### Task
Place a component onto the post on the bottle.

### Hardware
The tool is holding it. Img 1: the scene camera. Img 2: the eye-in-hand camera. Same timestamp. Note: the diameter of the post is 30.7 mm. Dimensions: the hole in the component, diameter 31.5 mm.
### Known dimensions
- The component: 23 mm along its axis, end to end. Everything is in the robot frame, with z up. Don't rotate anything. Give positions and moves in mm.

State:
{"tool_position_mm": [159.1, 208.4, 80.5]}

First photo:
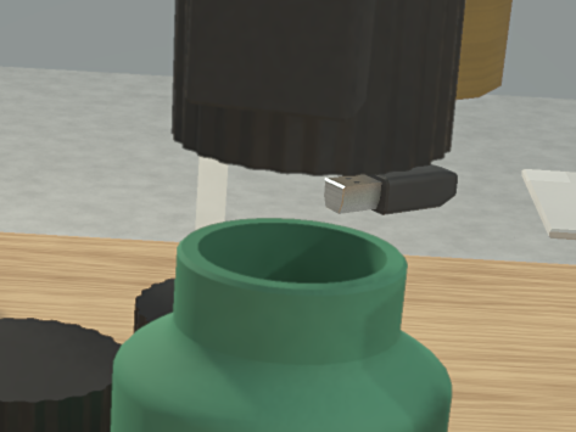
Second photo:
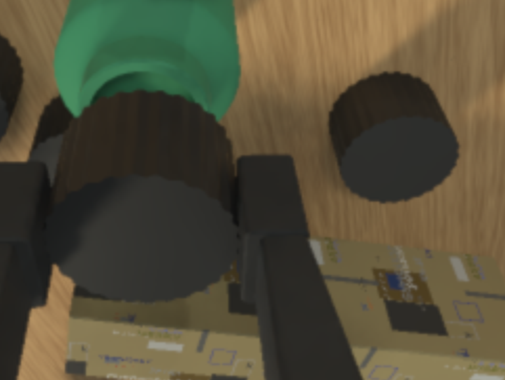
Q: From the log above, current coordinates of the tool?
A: [159.1, 208.4, 80.5]
